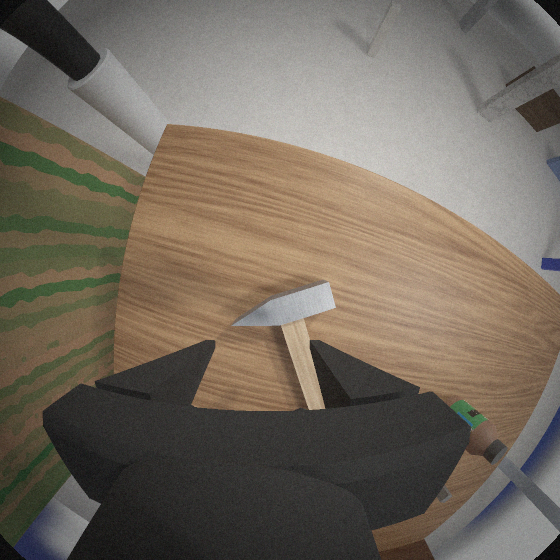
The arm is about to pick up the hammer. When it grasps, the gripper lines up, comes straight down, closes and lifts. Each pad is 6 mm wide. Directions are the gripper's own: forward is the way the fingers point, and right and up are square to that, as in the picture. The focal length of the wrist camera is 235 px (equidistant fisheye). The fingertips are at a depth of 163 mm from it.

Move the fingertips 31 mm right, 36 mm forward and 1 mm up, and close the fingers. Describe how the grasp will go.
The fingers miss it, and close on air.
